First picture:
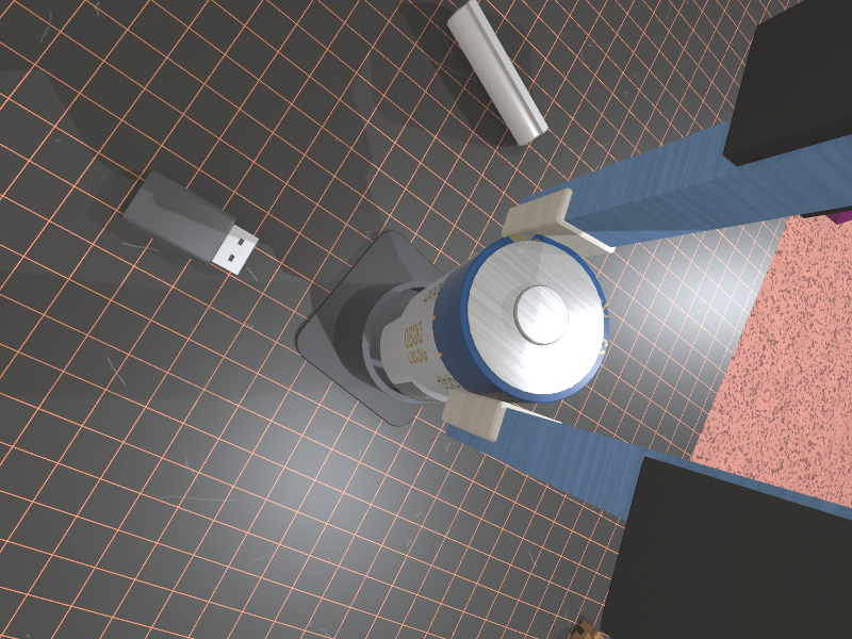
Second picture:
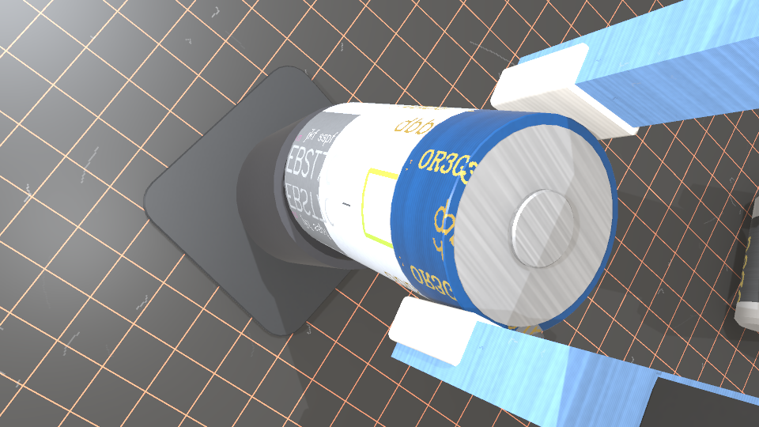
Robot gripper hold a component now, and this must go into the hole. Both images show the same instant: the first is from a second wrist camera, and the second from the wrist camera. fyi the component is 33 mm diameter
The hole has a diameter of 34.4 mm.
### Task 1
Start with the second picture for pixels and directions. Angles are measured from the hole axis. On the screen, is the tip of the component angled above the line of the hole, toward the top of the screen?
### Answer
Yes
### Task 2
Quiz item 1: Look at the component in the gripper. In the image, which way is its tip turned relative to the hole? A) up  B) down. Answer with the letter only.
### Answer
A
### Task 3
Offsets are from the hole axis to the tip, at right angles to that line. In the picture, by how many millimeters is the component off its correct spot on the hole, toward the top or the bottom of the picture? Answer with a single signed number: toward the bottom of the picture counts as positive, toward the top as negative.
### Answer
-2.3 mm
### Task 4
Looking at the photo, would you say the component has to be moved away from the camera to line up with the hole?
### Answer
Yes
